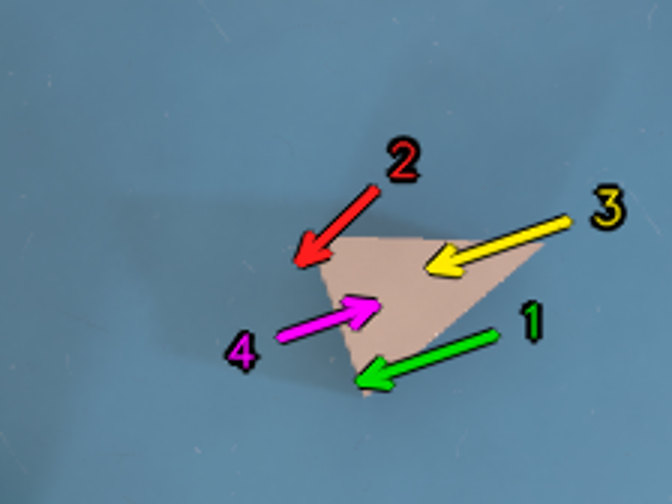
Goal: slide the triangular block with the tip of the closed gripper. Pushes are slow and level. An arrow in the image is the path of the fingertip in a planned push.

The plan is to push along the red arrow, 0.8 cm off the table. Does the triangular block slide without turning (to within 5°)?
No
